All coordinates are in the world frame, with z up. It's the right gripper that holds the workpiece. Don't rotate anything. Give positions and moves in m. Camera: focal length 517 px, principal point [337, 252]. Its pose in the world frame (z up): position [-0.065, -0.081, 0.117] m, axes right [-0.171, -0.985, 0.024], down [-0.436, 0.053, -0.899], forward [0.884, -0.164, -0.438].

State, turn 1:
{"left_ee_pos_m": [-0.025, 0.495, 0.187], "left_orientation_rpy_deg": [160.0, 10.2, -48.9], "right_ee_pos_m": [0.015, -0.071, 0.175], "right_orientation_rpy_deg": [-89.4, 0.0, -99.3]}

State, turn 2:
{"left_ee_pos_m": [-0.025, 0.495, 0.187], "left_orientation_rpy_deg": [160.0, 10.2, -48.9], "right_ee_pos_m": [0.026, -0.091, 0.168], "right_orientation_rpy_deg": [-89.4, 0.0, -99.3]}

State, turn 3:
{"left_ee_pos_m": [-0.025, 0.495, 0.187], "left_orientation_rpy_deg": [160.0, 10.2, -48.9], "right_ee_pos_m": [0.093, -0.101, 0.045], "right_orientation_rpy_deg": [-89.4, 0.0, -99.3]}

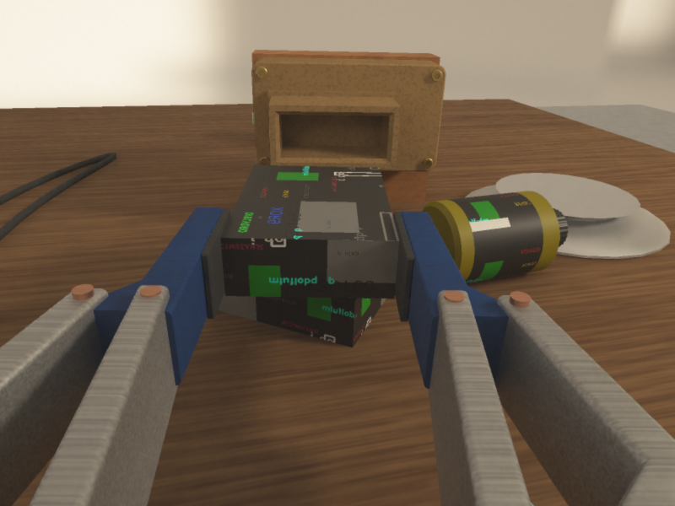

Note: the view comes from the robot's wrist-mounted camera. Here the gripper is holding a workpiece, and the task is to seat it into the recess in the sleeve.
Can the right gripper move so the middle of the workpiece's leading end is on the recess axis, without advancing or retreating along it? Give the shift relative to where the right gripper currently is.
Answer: [-0.001, -0.010, 0.012]
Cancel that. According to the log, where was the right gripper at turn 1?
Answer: [0.015, -0.071, 0.175]
